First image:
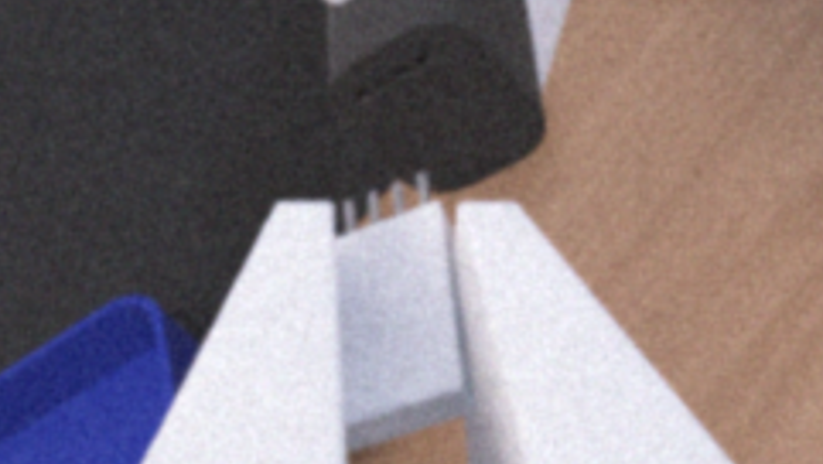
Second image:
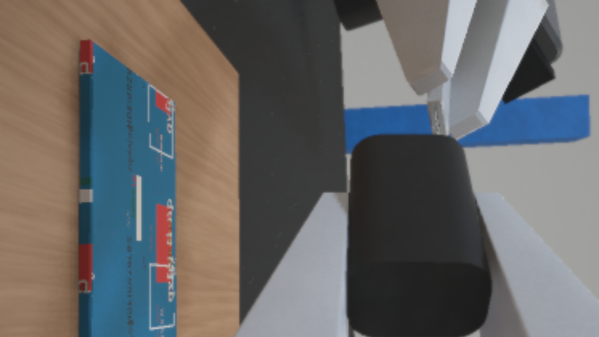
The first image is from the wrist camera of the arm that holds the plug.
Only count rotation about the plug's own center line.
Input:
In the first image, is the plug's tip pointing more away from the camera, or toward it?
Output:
Away
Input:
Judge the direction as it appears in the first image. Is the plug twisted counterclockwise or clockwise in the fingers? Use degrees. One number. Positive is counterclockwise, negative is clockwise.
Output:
25
